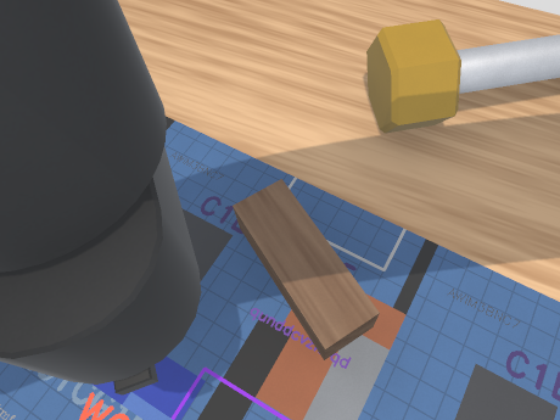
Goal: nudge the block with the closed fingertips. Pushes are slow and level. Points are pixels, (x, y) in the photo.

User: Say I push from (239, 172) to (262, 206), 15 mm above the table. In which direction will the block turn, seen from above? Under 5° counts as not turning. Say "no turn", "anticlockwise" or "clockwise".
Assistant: no turn
